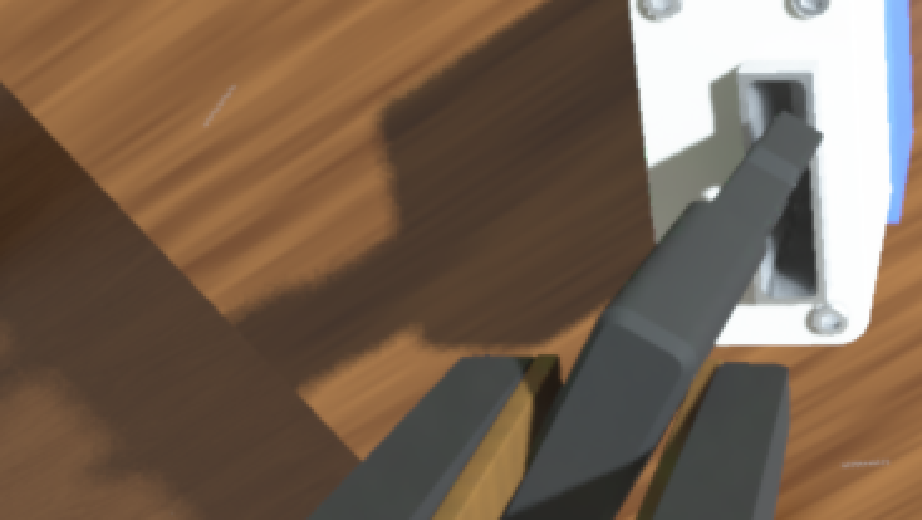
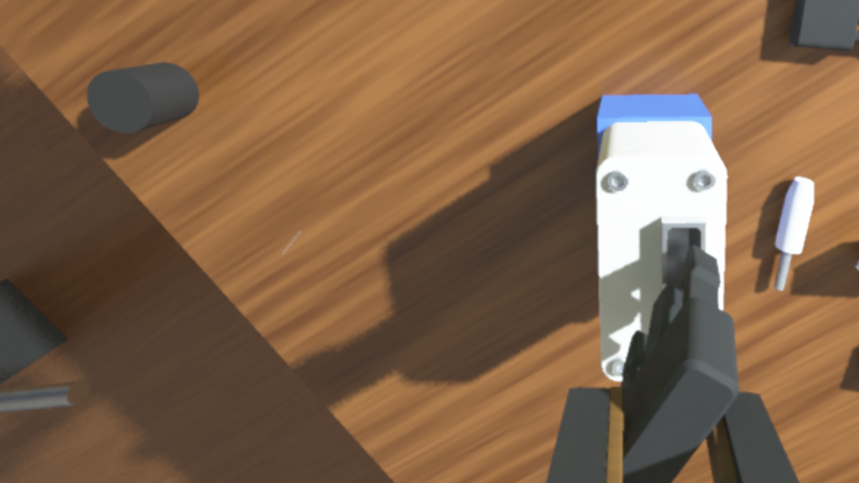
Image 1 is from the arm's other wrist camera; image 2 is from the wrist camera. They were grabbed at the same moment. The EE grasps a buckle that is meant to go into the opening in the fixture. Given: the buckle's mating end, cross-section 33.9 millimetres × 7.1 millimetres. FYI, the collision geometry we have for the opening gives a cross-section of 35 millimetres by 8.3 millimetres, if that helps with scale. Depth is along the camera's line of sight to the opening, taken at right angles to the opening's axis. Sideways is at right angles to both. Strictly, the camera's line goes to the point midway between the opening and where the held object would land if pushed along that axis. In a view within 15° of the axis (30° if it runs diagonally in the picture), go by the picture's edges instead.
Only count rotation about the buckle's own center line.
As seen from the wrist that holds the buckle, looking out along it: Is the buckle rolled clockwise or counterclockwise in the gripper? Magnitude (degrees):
27° clockwise
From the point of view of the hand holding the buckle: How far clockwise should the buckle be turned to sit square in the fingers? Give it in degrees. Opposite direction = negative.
-27
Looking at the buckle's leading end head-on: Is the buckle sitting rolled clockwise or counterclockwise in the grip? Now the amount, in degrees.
27° counterclockwise
